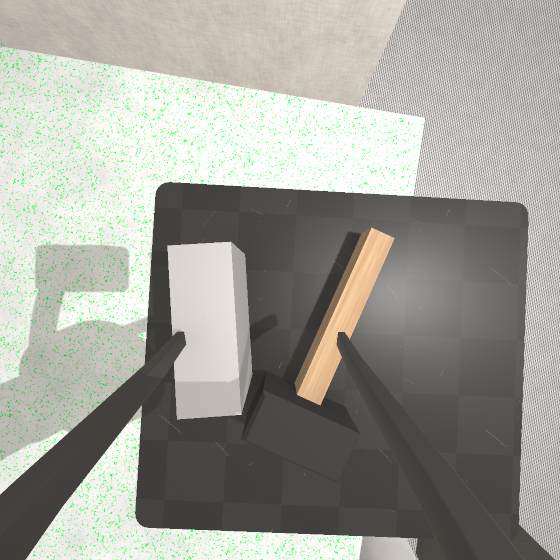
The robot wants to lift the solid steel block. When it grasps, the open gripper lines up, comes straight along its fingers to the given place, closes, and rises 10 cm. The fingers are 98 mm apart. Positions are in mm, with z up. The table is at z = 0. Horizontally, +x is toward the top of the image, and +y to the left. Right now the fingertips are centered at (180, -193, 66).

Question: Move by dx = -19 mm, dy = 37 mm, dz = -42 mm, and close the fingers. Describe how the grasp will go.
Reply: It swings in the fingers, since they grip too far from its center of mass.

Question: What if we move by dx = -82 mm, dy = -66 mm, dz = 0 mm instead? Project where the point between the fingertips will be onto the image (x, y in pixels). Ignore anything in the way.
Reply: (364, 466)

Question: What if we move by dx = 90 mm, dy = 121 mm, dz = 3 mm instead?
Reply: (70, 198)
